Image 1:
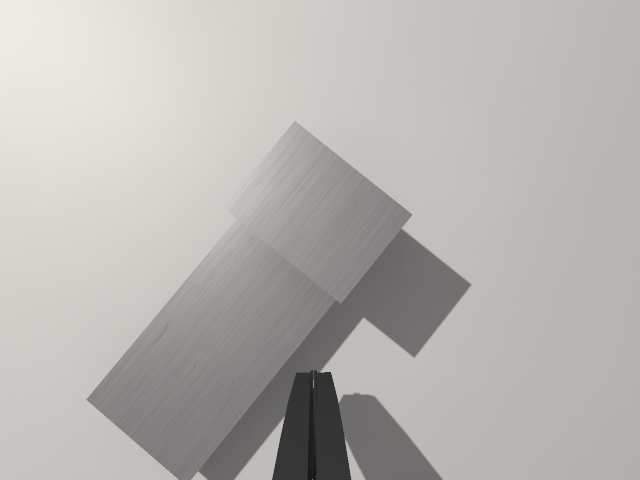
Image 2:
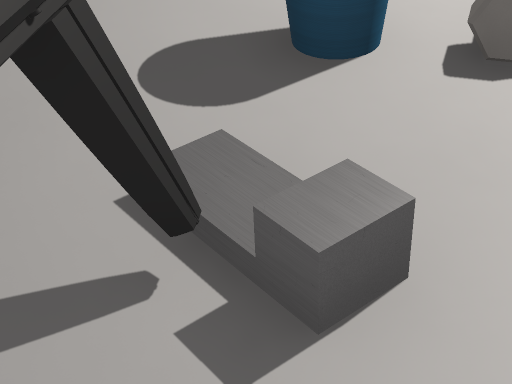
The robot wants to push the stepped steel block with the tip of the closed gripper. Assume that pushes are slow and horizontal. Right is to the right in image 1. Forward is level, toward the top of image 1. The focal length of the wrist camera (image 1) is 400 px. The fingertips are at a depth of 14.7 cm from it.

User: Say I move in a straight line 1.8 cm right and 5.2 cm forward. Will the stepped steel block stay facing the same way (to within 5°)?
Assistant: No.

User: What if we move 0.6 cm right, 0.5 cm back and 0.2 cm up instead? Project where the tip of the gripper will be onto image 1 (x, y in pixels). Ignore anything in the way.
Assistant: [330, 397]
